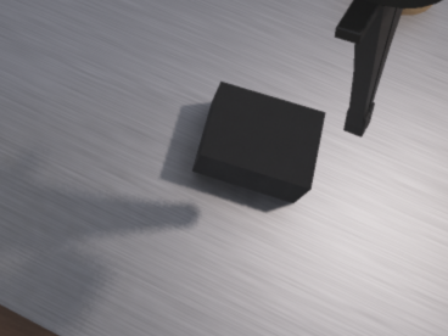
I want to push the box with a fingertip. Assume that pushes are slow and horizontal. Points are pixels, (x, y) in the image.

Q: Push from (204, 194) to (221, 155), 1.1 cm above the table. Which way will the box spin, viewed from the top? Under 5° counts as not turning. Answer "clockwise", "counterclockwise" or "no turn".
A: clockwise
